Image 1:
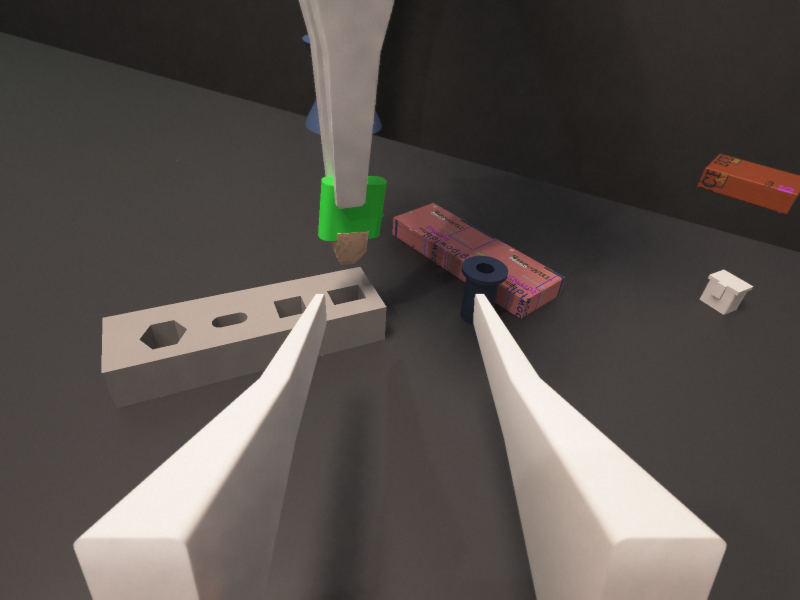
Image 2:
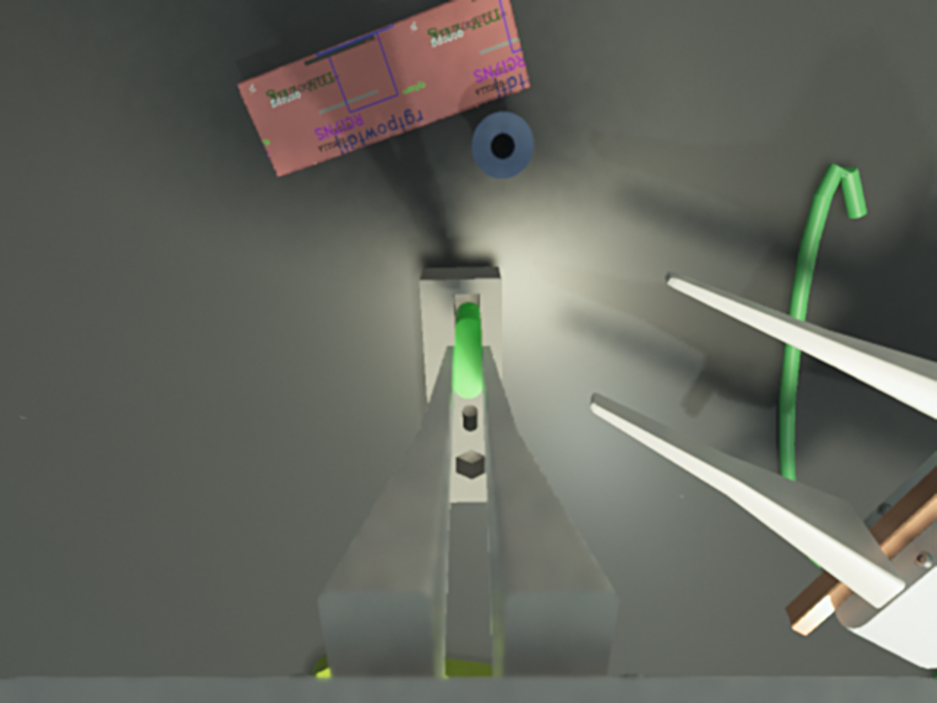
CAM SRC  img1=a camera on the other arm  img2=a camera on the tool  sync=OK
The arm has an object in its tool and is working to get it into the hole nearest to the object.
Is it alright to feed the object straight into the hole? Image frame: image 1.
No. Tilt the object's rear end 6° left, pivoting on its tip. Then guide it straight in.
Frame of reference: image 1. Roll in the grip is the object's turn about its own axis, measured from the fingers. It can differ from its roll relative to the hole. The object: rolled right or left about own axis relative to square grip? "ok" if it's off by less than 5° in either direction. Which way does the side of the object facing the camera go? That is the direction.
ok
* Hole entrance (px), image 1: [346, 294]
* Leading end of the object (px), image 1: [346, 261]
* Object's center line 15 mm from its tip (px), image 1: [349, 228]
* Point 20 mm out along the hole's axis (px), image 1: [345, 255]
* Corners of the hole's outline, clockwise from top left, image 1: [326, 291], [358, 284], [366, 298], [334, 305]
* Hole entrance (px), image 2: [467, 311]
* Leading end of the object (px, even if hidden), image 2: [468, 327]
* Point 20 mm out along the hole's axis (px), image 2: [467, 330]
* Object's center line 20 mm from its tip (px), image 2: [468, 344]
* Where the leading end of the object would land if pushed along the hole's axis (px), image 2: [468, 311]
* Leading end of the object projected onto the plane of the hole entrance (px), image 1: [346, 295]
